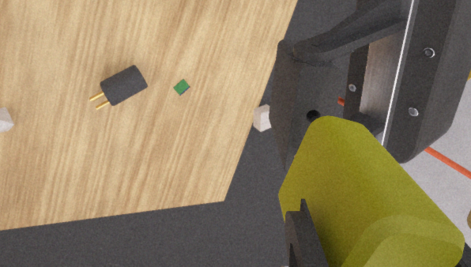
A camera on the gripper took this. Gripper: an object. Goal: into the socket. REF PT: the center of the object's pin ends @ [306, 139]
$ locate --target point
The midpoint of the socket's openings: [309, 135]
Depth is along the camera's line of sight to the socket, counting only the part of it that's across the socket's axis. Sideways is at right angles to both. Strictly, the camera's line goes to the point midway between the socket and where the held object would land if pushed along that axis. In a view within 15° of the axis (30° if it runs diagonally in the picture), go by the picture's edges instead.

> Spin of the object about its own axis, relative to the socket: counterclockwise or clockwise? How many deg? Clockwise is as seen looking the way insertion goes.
Clockwise, 13°
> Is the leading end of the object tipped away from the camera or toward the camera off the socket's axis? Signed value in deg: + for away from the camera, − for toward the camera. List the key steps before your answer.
If it were straight, the object would be seen about 37° from end-on
It's seen about 37° from end-on
Its back end leans 37 - 37 = 0°
Answer: 0
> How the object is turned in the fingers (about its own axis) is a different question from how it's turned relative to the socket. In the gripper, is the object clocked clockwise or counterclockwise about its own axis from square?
Clockwise
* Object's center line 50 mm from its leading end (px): [364, 256]
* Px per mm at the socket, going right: 2.4
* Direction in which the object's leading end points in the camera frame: [0.03, -0.36, 0.93]
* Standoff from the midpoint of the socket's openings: 2.7 mm
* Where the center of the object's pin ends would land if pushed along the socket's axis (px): [304, 135]
